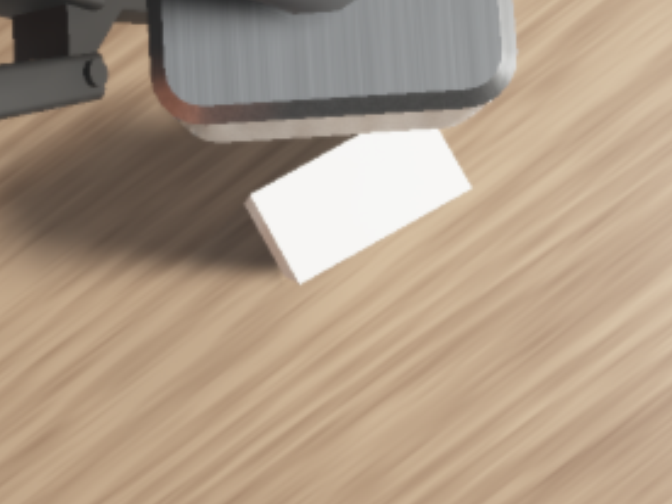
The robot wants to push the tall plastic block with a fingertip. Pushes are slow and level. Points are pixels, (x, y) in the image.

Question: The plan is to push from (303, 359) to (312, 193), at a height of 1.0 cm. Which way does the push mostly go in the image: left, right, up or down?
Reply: up

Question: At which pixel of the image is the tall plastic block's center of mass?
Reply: (346, 196)

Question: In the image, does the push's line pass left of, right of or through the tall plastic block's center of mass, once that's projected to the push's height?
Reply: Left of it

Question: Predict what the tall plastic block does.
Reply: It slides, and turns clockwise by about 45° (seen from above).
